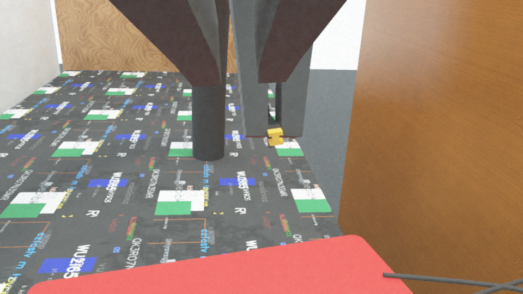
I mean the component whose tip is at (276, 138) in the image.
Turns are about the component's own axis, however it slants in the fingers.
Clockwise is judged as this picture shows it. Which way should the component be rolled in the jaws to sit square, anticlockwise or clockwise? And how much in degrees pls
9° clockwise
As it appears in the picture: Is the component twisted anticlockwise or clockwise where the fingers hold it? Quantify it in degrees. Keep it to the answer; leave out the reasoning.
9° anticlockwise
